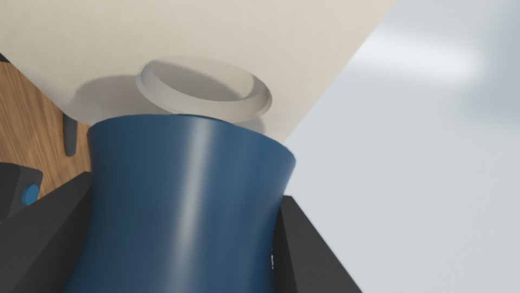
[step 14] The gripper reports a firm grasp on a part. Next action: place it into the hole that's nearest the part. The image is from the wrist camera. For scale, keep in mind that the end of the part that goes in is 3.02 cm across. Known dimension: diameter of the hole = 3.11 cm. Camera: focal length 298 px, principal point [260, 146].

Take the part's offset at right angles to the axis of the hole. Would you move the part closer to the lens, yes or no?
Yes
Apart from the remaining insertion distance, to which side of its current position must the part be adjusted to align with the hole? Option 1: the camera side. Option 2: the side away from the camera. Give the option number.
1
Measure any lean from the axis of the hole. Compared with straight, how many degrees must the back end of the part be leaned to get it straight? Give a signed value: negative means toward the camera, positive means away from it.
+2°
